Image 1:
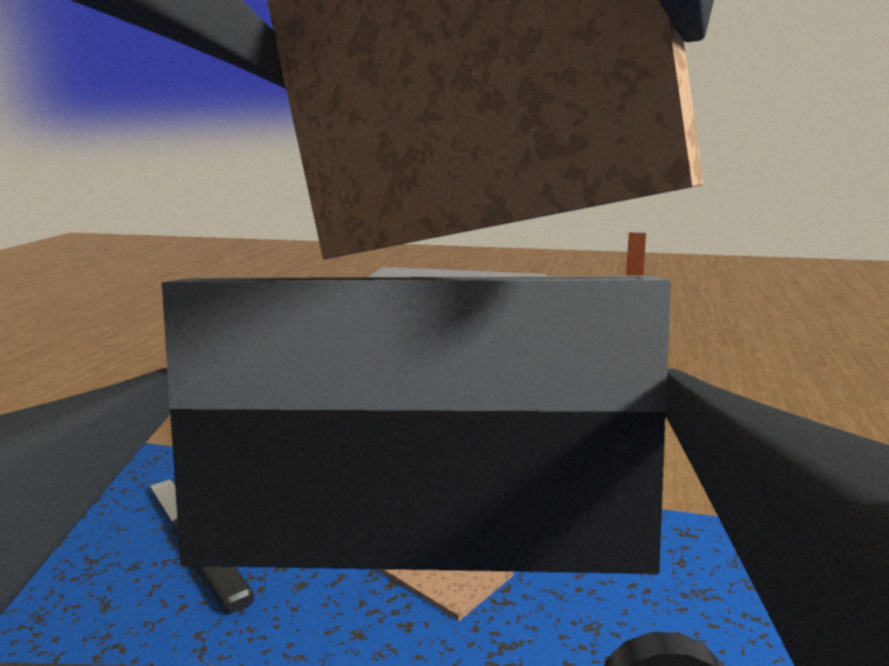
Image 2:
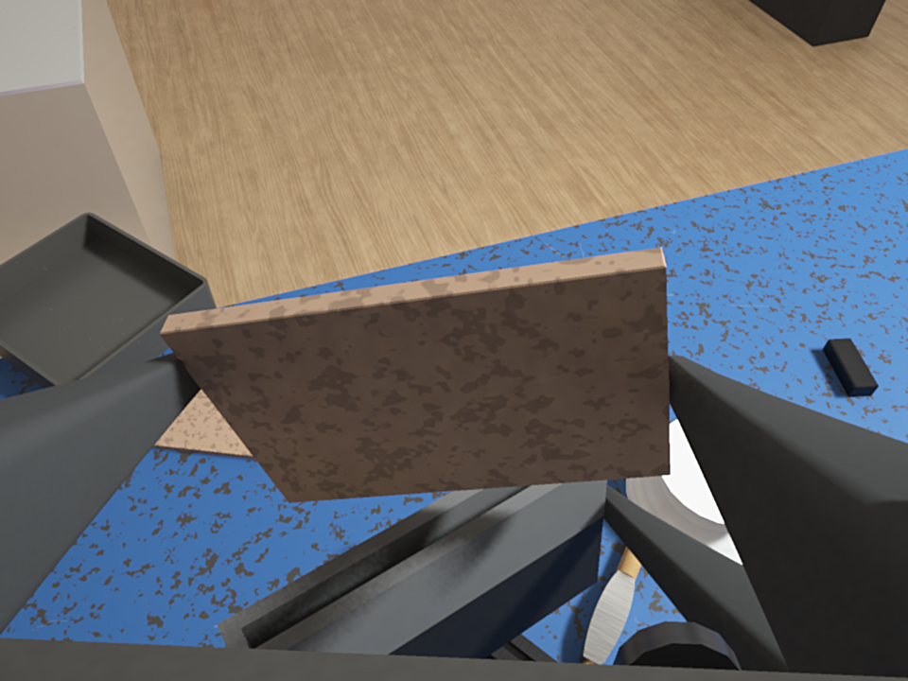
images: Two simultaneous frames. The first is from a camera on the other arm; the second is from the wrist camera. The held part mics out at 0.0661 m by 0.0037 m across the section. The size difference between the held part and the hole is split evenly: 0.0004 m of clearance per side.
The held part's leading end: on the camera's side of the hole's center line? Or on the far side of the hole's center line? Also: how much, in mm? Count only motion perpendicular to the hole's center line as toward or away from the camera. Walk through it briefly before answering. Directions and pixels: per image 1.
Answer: Image 1: leading end at [475, 229], hole at [414, 278]
Image 2: leading end at [469, 481], hole at [429, 532]
Let g be the gap along the axis, d the offset away from image 1's camera, and s the offset to the right in image 1
s ≈ 9.1 mm
In image 1 it looks 7.1 mm out along the axis: 1.0 g + 0.06 d = 7.1
In image 2 it looks 7.1 mm out along the axis: 0.58 g + 0.74 d + 0.35 s = 7.1
Solving: g = 7.1 mm, d = -0.3 mm
Answer: camera's side, 0.3 mm
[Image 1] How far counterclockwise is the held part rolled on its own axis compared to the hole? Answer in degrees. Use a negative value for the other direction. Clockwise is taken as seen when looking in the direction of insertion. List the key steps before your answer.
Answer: Across its leading end, its midline runs from [330, 258] to [698, 186]
Matched to the hole, that would run from [260, 271] to [700, 186]
So it's rolled about 37° clockwise
Answer: -37
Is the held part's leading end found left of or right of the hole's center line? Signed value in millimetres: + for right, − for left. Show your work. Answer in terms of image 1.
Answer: Leading end at [475, 229], hole at [414, 278]
Gap along the axis ≈ 7.2 mm
Pushed straight in, it lands at [475, 278]
Its miss has a component of 60.6 px right
Scale that way ≈ 6.69 px/mm
Offset = 60.6 / 6.69 = 9.1 mm
Answer: +9.1
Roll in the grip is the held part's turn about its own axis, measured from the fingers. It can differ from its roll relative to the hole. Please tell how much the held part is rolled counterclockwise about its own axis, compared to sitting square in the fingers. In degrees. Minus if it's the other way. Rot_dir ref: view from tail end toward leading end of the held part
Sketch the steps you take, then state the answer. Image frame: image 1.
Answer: Across its leading end, its midline runs from [330, 258] to [698, 186]
Square in the fingers, that would run from [329, 258] to [698, 186]
So it's rolled about 0°
Answer: 0
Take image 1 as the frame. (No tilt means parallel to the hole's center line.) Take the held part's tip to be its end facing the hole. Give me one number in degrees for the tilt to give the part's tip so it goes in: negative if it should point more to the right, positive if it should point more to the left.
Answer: +10°
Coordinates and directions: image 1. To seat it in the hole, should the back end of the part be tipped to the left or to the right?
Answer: right
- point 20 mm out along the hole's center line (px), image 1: [412, 141]
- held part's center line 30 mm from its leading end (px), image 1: [436, 20]
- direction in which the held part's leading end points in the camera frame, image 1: [0.19, 0.97, 0.14]
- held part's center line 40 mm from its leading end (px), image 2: [404, 318]
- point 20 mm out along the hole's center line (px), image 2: [415, 457]
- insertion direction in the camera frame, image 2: [0.08, 0.76, 0.64]
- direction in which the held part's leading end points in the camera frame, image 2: [0.23, 0.68, 0.70]
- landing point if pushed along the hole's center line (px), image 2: [472, 506]
